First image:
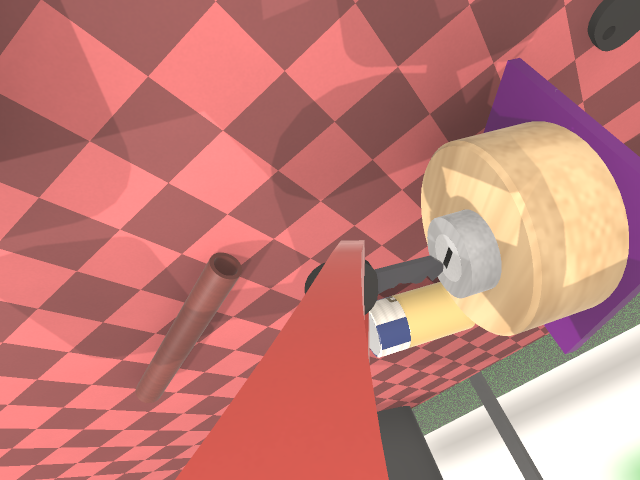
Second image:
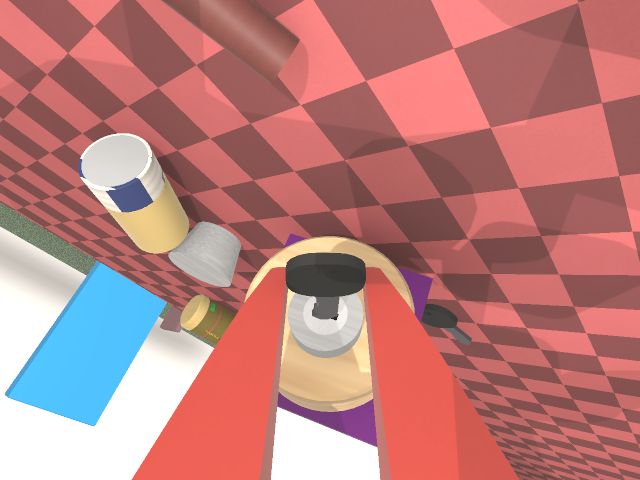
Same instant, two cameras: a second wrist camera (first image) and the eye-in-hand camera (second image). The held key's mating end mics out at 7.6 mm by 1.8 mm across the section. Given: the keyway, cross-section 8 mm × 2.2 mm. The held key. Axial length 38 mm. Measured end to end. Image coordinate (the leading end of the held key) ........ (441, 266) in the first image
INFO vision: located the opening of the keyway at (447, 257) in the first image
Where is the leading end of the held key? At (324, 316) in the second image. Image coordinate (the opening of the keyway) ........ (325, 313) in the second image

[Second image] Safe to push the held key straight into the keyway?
No. Swing the held key's rear end 3 degrees to the left, pivoting on its tip. Turn it 21 degrees clockwise, as seen from its rear end. Move the held key 1 mm to the right and 2 mm further from the camera. Then guide it straight in.
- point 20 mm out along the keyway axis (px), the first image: (380, 278)
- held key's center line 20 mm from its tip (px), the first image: (372, 284)
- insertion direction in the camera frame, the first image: [0.95, -0.27, 0.18]
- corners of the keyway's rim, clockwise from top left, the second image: (314, 305), (338, 314), (336, 320), (311, 312)
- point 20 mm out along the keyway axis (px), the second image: (322, 287)
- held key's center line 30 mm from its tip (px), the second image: (325, 273)
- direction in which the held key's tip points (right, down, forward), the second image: [-0.02, 0.48, 0.87]
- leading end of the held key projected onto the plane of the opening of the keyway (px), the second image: (324, 319)
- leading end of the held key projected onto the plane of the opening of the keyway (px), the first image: (452, 262)
